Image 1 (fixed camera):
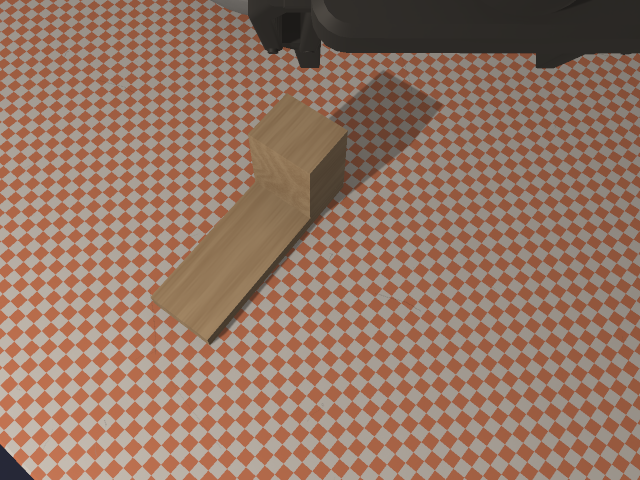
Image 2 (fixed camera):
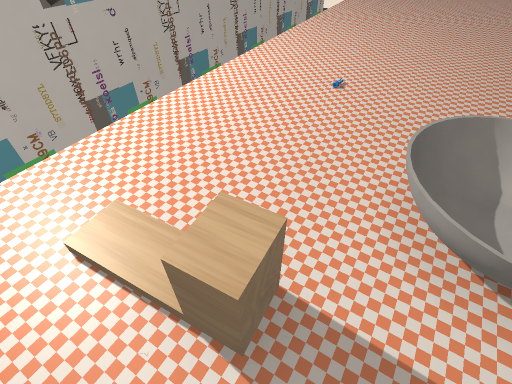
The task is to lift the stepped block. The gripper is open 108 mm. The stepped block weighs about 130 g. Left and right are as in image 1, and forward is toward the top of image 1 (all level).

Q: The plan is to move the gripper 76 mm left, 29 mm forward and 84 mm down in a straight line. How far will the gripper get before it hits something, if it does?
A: All the way
